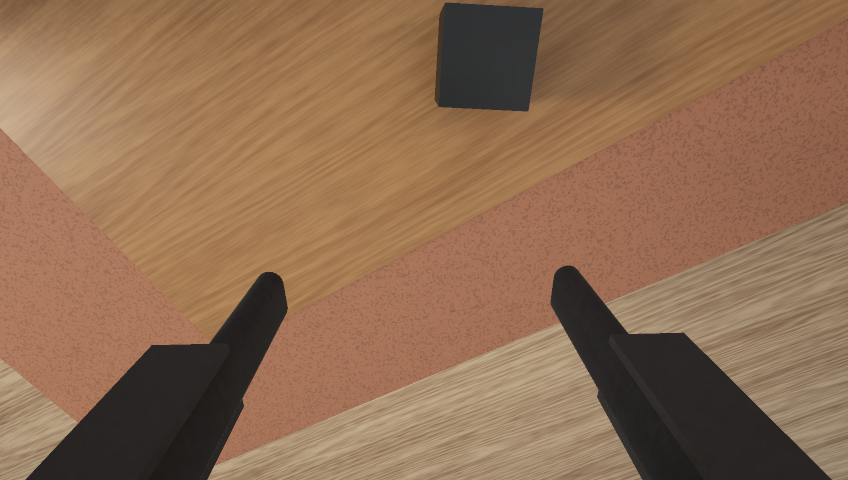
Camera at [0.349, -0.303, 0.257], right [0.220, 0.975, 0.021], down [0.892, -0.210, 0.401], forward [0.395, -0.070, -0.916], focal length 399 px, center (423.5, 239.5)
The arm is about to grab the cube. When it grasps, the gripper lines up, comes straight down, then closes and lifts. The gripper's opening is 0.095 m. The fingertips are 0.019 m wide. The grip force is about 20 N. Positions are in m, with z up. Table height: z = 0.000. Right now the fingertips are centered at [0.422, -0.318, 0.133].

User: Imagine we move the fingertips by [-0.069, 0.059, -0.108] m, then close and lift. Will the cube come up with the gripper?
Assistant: Yes
